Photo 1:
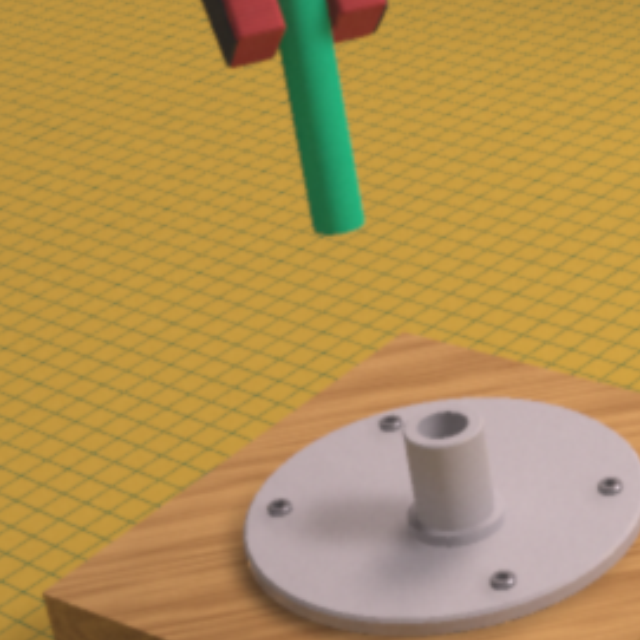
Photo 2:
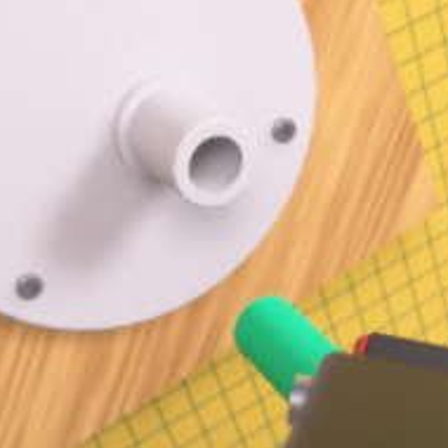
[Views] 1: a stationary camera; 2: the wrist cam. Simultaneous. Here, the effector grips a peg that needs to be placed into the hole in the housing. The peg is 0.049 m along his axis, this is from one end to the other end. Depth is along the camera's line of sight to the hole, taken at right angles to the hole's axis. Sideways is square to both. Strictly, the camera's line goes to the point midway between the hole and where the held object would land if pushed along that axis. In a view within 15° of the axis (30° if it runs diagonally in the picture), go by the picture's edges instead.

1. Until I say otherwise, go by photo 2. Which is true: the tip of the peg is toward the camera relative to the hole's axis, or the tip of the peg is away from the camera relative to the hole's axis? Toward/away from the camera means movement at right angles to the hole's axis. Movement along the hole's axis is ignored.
toward
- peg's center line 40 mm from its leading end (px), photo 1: [303, 30]
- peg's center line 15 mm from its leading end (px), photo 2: [307, 370]
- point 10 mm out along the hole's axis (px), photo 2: [241, 183]
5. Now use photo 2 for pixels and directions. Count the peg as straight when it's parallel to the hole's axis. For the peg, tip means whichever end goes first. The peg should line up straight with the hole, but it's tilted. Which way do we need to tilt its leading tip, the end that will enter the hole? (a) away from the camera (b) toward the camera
b
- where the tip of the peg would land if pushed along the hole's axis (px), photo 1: [372, 415]
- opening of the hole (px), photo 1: [442, 425]
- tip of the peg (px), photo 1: [338, 225]
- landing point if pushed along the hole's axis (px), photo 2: [147, 225]
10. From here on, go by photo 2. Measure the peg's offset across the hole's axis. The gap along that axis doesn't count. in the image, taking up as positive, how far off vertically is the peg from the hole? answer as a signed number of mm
-15.9 mm
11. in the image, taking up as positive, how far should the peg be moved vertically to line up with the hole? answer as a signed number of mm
+15.9 mm
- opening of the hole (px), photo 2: [216, 164]
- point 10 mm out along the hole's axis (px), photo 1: [435, 382]
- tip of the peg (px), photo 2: [265, 328]
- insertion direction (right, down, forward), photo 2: [-0.51, -0.43, 0.74]
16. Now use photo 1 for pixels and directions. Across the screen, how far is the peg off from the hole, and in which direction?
13.8 mm to the left
